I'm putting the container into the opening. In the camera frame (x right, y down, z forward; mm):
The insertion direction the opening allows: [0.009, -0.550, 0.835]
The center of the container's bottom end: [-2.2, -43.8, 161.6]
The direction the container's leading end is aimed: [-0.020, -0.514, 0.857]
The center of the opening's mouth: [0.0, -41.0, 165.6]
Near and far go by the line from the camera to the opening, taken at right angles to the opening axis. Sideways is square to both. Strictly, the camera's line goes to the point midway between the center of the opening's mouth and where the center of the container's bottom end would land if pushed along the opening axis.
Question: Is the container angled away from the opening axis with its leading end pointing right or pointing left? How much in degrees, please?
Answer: 2 degrees left

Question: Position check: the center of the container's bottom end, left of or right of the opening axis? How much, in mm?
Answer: 2.4 mm left

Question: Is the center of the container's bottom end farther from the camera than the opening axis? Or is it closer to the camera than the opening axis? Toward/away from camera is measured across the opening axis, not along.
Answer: closer

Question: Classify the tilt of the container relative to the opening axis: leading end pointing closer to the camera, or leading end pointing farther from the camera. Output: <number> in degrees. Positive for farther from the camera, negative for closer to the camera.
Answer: 3
